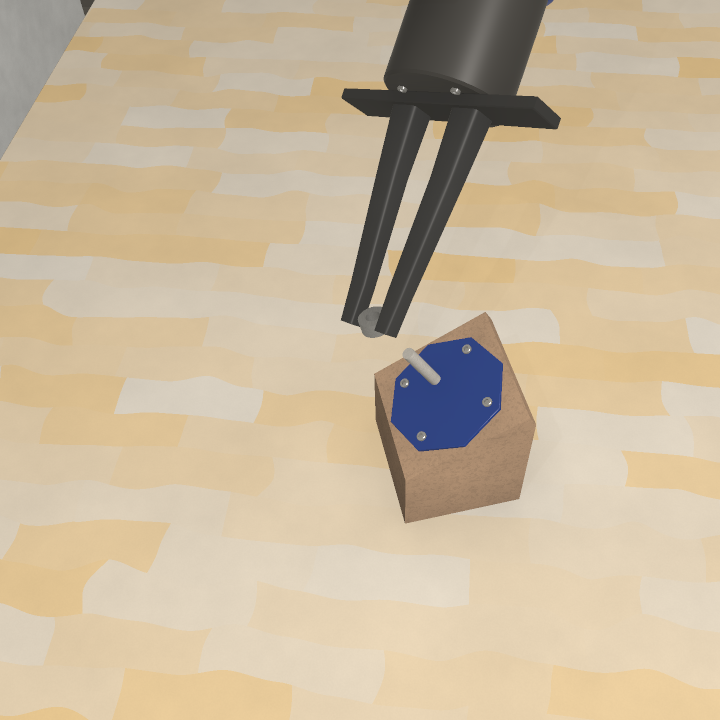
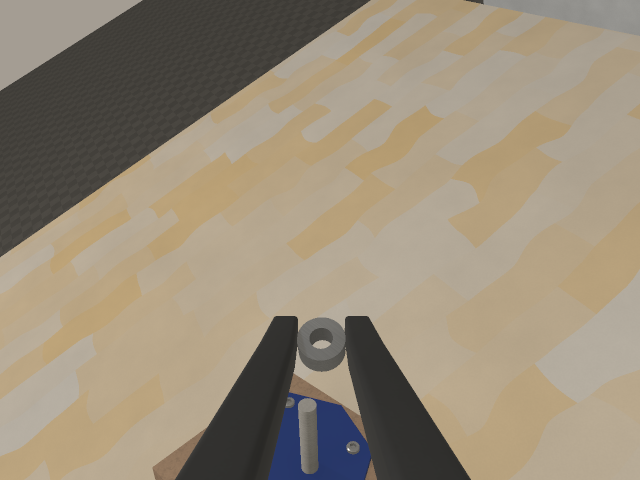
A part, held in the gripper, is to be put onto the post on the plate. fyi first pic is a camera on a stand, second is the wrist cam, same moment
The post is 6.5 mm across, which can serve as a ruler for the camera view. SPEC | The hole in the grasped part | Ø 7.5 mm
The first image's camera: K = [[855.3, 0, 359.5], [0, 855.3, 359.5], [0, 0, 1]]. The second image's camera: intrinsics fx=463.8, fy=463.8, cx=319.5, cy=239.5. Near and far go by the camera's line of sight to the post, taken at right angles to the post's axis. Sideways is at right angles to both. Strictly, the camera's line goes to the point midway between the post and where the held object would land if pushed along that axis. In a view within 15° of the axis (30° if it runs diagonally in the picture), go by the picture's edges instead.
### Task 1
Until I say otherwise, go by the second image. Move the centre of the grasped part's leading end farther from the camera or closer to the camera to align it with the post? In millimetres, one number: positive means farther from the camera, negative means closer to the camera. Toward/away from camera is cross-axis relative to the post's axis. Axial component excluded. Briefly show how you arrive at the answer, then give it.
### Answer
The second image: leading end at (322, 350), post at (307, 405)
The first image: leading end at (376, 328), post at (407, 353)
Let g be the gap along the axis, d the offset away from the second image's camera, and s the offset to the right in the second image
s ≈ 5.7 mm
In the second image it looks 16.7 mm out along the axis: 0.7 g + 0.71 d - 0.02 s = 16.7
In the first image it looks 20.1 mm out along the axis: 0.65 g - 0.29 d + 0.7 s = 20.1
Solving: g = 24.6 mm, d = -0.5 mm
Answer: 0.5
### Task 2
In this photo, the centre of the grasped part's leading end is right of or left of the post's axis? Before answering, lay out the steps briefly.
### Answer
Leading end at (322, 350), post at (307, 405)
Gap along the axis ≈ 24.4 mm
Pushed straight on, it lands at (323, 405)
Its miss has a component of 16.2 px right
Scale that way ≈ 2.84 px/mm
Offset = 16.2 / 2.84 = 5.7 mm
Answer: Right
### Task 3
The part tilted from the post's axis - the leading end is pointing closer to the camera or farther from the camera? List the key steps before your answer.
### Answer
Leading end at (322, 350)
10 mm back along its center line: (320, 334)
If it were straight, that would be at (321, 325)
The difference has a component of 7.2 px closer to the camera
At about 1.93 px/mm, that's 7.2 / 1.93 = 3.7 mm
Its rear end leans asin(3.7 / 10) = 22° that way, so its leading end points farther from the camera
Answer: Farther
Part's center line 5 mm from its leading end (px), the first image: (374, 320)
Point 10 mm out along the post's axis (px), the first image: (398, 344)
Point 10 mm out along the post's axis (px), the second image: (306, 383)
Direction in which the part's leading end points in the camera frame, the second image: [0.05, 0.67, 0.74]
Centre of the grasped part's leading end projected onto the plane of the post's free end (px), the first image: (399, 350)
